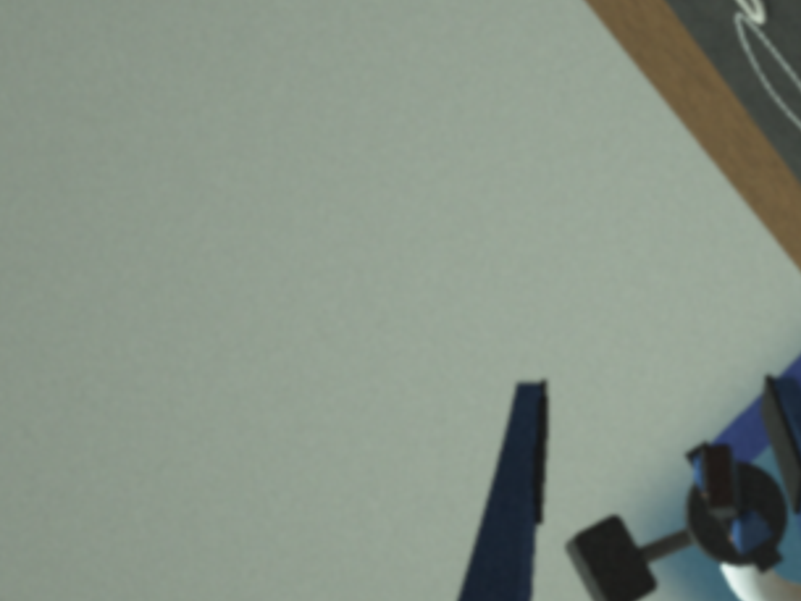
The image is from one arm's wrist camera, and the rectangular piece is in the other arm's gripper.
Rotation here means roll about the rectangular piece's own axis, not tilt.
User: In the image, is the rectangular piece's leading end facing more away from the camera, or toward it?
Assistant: toward
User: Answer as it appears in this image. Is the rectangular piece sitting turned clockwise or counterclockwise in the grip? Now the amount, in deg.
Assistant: 28° clockwise
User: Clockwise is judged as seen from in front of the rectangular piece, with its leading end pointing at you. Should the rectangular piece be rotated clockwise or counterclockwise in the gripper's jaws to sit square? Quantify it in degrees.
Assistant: 28° counterclockwise
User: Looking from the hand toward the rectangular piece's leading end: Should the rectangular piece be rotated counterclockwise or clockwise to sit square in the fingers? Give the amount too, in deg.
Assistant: 28° clockwise
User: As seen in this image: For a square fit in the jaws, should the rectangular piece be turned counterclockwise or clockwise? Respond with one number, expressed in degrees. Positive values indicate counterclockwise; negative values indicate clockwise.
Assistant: 28
